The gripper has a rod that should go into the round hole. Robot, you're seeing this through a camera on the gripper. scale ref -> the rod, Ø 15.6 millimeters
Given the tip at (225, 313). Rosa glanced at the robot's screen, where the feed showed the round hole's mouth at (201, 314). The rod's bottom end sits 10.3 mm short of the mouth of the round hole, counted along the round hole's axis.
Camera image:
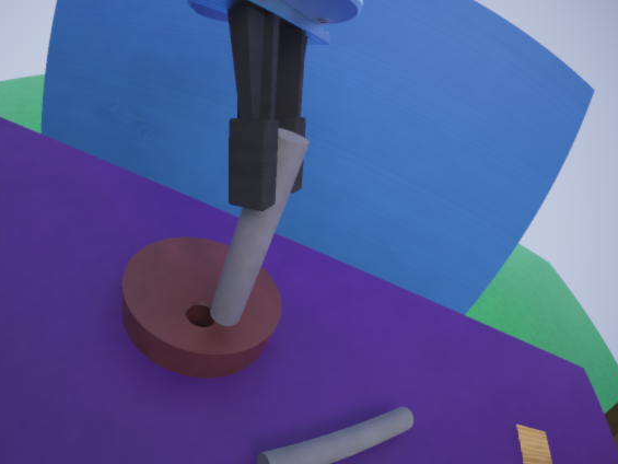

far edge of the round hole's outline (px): (205, 304)
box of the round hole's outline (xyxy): [186, 303, 215, 325]
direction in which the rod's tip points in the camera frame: [-0.30, 0.81, 0.51]
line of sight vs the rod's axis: 44°
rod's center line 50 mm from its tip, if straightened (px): (253, 233)
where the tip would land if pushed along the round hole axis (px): (220, 326)

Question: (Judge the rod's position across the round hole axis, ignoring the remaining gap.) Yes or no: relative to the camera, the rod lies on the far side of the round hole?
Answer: No

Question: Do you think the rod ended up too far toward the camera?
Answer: Yes

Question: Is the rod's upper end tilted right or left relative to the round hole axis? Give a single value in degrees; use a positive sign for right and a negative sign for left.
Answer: 0
